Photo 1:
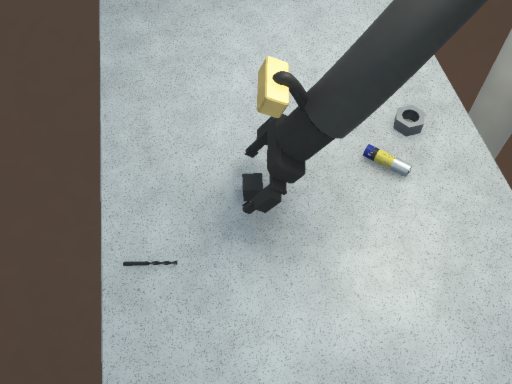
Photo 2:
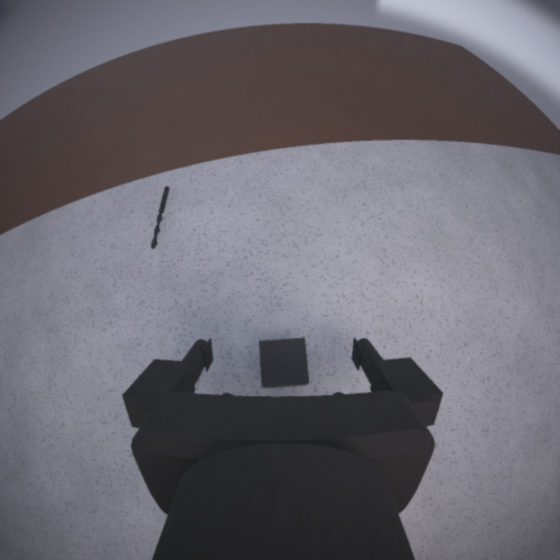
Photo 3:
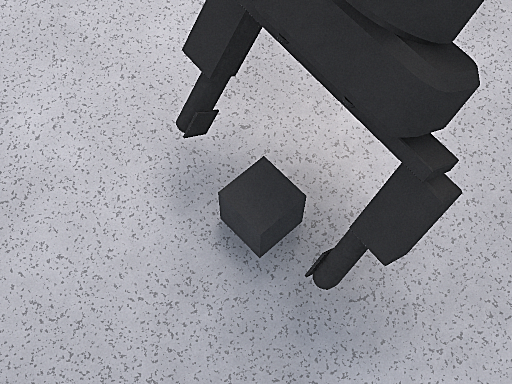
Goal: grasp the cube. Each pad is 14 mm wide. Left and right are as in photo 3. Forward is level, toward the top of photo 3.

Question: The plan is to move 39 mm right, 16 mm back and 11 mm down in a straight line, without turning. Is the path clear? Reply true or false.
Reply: false
